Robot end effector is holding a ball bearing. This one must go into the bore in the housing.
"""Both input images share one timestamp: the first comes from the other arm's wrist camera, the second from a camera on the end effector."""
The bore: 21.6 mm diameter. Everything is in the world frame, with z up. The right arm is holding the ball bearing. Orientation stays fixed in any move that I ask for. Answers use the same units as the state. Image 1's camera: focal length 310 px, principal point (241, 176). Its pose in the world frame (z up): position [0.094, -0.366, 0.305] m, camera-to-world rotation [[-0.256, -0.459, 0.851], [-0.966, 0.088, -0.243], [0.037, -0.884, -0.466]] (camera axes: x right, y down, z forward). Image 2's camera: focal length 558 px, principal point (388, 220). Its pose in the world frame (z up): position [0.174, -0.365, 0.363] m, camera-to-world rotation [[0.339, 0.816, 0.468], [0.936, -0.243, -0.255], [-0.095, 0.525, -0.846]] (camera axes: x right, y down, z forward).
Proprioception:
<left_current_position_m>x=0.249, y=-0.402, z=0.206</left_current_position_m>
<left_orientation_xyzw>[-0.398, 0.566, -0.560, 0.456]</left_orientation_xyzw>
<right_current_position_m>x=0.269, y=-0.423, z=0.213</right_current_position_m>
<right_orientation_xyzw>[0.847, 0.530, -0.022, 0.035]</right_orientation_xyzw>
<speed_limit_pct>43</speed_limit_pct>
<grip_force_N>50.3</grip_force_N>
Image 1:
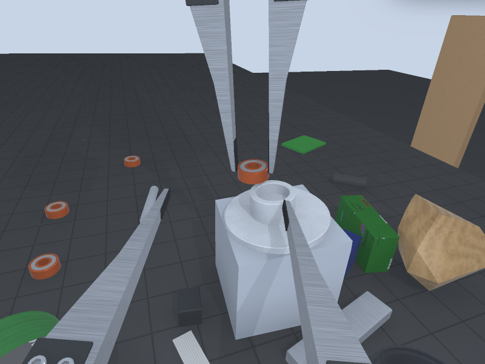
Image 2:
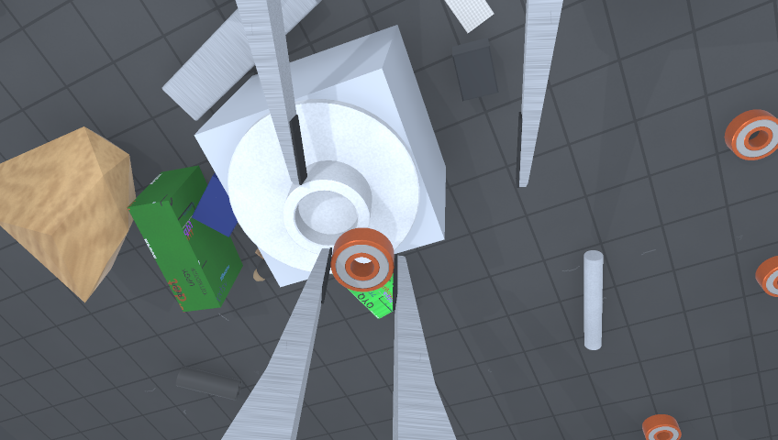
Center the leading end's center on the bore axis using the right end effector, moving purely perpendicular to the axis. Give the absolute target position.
x=0.255, y=-0.432, z=0.214
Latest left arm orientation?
[-0.398, 0.566, -0.560, 0.456]
